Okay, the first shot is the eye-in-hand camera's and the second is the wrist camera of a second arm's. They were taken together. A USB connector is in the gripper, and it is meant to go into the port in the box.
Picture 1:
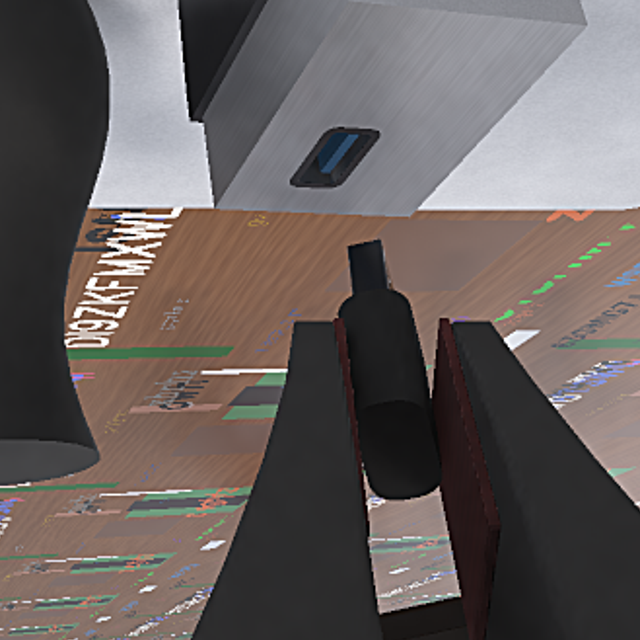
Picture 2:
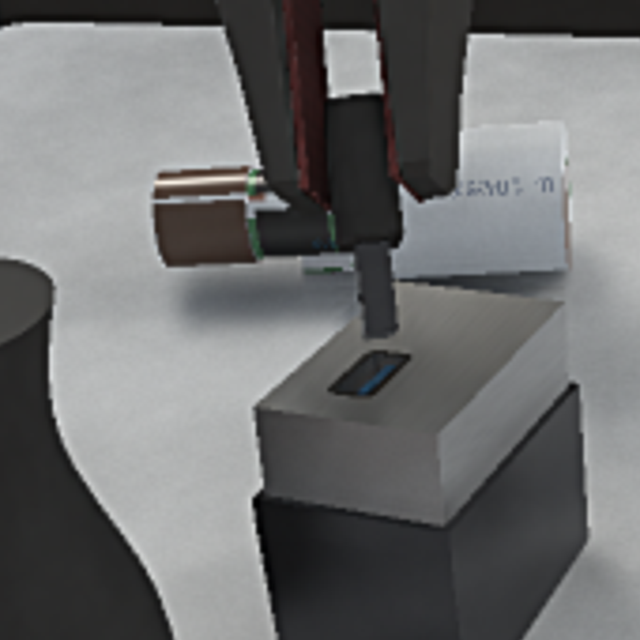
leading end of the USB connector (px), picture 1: [372, 276]
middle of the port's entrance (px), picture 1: [333, 159]
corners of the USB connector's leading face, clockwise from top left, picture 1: [346, 244], [380, 237], [398, 307], [365, 314]
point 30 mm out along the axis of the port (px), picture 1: [375, 386]
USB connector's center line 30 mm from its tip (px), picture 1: [397, 447]
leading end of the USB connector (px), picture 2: [380, 335]
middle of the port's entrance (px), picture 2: [370, 373]
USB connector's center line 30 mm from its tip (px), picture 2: [354, 110]
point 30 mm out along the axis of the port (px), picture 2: [351, 172]
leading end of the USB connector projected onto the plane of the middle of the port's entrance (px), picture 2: [387, 411]
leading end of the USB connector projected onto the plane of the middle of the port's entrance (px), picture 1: [358, 199]

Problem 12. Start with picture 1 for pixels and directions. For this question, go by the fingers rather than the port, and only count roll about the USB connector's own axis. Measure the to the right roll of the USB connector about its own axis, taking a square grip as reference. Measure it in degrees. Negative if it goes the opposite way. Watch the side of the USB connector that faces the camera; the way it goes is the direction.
-15

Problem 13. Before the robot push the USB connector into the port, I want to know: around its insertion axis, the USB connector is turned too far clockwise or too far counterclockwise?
Too far counterclockwise

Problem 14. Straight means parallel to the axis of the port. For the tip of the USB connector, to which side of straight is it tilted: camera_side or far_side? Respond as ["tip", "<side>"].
["tip", "far_side"]

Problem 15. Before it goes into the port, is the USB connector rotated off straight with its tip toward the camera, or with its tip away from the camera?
It's rotated with its tip away from the camera.

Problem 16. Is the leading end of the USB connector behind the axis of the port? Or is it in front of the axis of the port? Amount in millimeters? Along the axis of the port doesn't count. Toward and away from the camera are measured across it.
behind, 12.6 mm

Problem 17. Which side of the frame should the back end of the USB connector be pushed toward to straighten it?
Right

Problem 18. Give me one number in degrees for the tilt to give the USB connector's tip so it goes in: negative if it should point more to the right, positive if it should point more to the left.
+2°

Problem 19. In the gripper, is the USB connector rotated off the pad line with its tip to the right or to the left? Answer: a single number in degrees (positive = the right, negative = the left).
0
